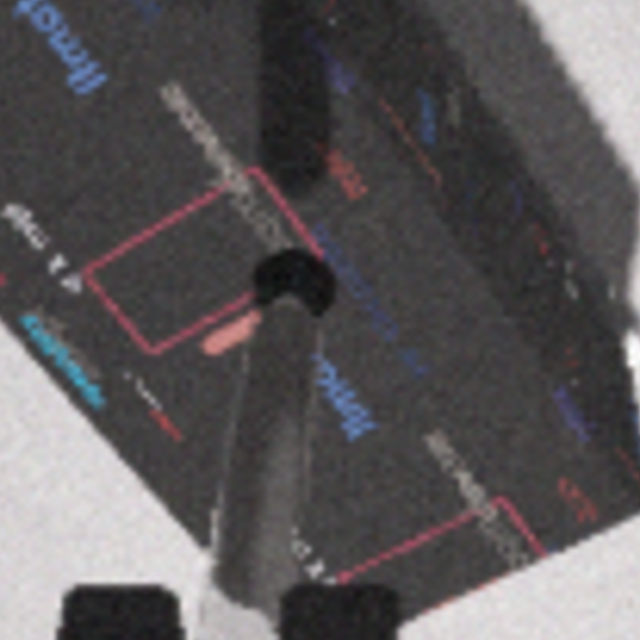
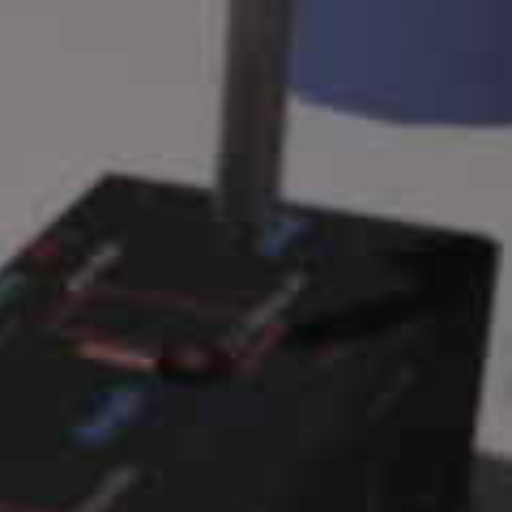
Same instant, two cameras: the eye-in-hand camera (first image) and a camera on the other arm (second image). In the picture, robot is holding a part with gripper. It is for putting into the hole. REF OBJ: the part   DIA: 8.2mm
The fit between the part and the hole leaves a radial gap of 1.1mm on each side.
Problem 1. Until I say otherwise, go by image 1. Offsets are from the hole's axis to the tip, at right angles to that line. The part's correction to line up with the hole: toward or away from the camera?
Away
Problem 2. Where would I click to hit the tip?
[290, 302]
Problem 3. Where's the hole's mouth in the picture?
[293, 286]
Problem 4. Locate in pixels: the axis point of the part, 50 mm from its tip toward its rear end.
[249, 591]
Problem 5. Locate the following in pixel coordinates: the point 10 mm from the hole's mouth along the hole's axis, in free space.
[287, 329]
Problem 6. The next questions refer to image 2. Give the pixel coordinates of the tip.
[242, 261]
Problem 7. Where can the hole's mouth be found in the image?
[196, 366]
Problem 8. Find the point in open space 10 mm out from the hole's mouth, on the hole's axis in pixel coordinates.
[201, 291]
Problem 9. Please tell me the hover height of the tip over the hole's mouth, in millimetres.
13 mm
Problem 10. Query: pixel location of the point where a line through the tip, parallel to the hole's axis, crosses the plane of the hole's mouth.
[235, 357]
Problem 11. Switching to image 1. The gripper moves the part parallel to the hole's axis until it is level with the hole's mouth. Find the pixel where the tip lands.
[298, 248]
